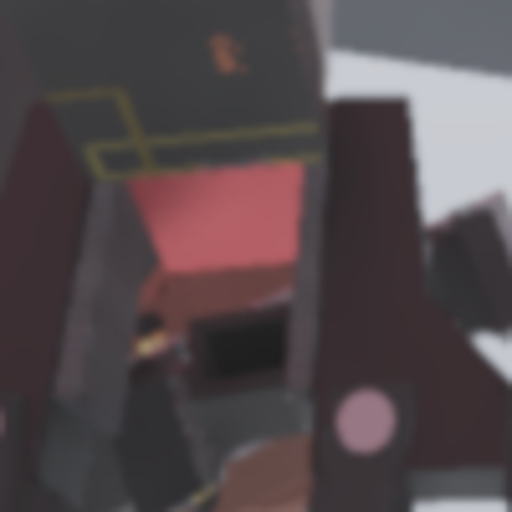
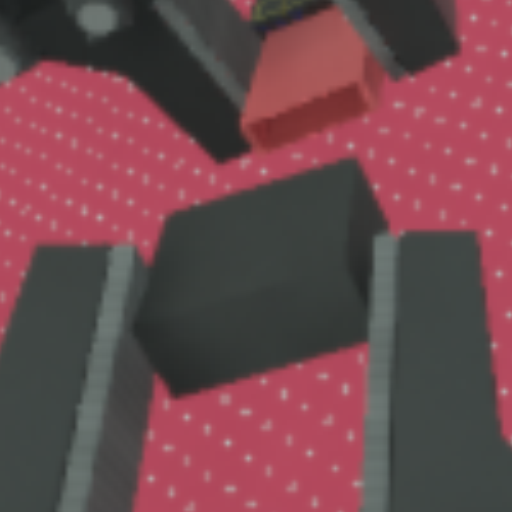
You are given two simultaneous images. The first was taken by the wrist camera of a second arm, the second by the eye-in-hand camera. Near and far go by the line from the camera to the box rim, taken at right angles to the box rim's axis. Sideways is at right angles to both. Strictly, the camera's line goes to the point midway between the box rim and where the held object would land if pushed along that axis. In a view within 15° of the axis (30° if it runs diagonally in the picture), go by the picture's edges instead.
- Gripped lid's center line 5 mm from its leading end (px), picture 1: (284, 358)
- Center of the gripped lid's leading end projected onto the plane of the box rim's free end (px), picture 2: (303, 106)
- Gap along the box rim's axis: 22.2 mm
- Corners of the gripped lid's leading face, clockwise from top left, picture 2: (166, 211), (356, 152), (389, 222), (205, 278)

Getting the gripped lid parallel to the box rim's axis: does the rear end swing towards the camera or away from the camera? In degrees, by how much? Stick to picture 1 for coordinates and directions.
Towards, 1°

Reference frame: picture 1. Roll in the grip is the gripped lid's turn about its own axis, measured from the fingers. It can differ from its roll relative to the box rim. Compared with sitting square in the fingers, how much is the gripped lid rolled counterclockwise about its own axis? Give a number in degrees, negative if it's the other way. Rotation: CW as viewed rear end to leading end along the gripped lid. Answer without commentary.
17
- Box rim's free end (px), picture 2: (309, 117)
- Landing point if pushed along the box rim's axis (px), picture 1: (249, 258)
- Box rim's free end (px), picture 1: (249, 242)
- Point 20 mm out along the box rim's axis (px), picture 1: (275, 319)
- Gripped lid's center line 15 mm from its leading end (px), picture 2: (260, 316)
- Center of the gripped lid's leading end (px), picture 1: (278, 343)
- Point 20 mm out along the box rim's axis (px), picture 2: (289, 217)
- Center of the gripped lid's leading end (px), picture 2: (279, 216)

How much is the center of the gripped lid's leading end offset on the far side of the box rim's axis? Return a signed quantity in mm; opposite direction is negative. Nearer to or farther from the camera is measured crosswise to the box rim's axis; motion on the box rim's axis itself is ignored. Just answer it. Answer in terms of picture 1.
-1.8

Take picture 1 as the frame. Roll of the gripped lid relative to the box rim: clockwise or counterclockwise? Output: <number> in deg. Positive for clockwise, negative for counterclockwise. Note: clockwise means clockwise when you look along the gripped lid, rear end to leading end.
5
